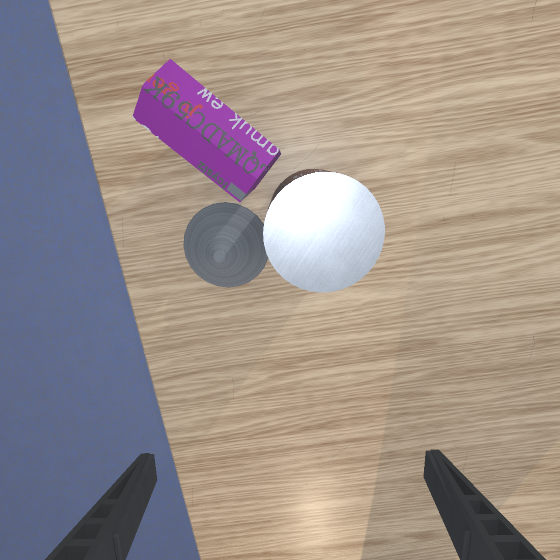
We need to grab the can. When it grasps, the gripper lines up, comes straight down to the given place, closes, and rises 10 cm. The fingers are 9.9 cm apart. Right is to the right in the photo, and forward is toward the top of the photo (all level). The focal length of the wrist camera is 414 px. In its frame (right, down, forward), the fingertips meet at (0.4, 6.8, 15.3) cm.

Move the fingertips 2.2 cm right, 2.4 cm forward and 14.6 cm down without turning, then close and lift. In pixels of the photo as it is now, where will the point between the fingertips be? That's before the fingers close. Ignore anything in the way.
(318, 287)

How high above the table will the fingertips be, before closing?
8.6 cm

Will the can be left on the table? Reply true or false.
true
